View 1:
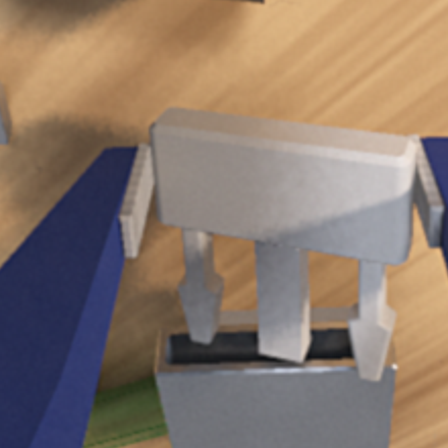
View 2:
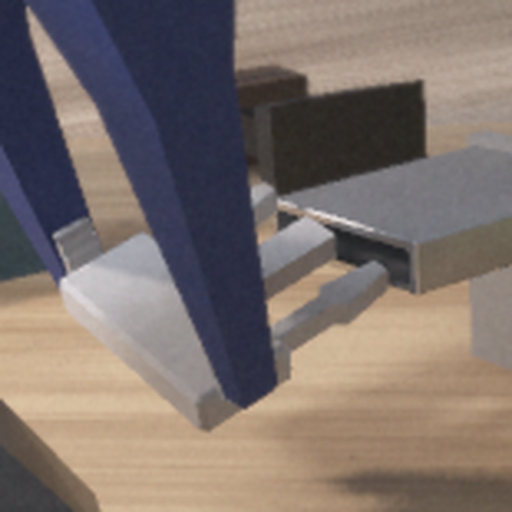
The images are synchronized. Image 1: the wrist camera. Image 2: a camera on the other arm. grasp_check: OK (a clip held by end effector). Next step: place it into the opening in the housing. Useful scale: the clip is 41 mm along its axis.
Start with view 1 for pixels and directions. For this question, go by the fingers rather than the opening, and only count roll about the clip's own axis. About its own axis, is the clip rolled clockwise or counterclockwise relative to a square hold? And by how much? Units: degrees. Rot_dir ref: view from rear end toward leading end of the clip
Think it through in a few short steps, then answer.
Across its leading end, its midline runs from [195, 329] to [382, 370]
Square in the fingers, that would run from [187, 352] to [383, 346]
So it's rolled about 19° clockwise
=> 19° clockwise
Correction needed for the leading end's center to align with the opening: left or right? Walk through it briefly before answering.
Leading end at [285, 349], opening at [274, 345]
Gap along the axis ≈ 1.9 mm
Pushed straight in, it lands at [285, 355]
Its miss has a component of 10.1 px right
Scale that way ≈ 5.96 px/mm
Offset = 10.1 / 5.96 = 1.7 mm
=> left
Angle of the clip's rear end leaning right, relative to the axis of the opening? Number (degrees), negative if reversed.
1
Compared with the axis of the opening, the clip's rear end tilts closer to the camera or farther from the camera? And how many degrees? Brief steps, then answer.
If it were straight, the clip would be seen about 32° from end-on
It's seen about 47° from end-on
Its rear end leans 47 - 32 = 15° farther from the camera, so its leading end points closer to the camera
=> 15° farther
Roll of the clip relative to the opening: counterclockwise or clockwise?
clockwise
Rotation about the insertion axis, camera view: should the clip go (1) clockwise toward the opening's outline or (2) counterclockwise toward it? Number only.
2
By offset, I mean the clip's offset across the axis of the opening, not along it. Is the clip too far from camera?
No
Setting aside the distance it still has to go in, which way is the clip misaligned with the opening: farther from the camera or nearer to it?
Nearer
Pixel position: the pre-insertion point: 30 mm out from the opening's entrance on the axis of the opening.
[267, 229]
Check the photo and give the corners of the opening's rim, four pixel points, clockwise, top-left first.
[167, 333], [382, 326], [386, 358], [164, 365]
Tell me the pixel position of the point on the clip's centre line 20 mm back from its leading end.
[281, 249]
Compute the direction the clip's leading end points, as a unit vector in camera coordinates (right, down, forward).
[0.04, 0.93, 0.36]
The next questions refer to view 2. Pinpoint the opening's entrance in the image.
[339, 245]
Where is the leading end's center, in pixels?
[323, 234]
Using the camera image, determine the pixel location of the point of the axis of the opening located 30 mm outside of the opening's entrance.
[190, 288]
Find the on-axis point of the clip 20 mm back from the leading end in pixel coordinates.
[231, 291]
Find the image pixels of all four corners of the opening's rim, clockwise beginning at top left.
[275, 208], [409, 250], [410, 285], [278, 240]
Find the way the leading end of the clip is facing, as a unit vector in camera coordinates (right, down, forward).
[0.78, -0.52, 0.35]
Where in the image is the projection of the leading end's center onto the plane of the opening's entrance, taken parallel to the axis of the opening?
[332, 232]
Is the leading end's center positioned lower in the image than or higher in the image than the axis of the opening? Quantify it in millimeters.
2.4 mm higher
